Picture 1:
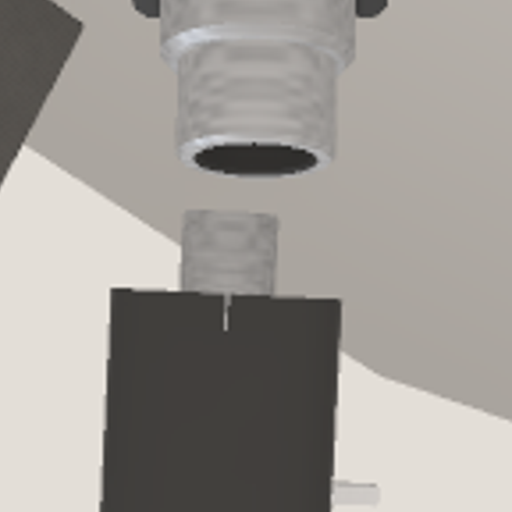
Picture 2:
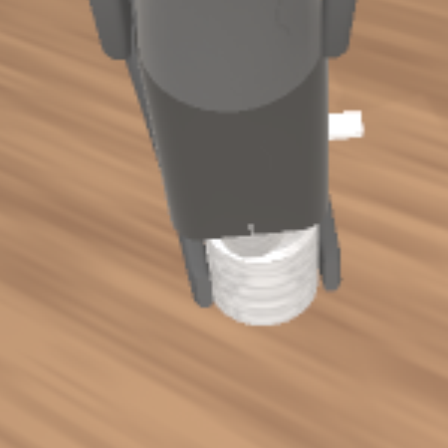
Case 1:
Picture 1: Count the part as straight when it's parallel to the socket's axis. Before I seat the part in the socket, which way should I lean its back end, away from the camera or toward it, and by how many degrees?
Toward the camera, by 11 degrees.

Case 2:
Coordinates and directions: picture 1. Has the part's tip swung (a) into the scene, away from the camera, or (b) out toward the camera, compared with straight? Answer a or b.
b

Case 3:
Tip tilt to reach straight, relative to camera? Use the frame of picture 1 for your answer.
11° away from the camera.

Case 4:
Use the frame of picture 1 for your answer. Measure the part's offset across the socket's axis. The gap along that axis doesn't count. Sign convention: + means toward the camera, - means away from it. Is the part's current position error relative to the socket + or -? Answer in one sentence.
The error is -.

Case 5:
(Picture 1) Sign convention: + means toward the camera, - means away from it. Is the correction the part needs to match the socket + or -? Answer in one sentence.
The correction is +.

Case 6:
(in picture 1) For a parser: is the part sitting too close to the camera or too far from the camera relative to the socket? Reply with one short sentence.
It is too far from the camera.

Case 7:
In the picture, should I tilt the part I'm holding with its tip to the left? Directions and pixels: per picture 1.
Yes

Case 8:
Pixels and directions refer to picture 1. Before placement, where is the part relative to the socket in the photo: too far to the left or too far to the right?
It's too far to the left.
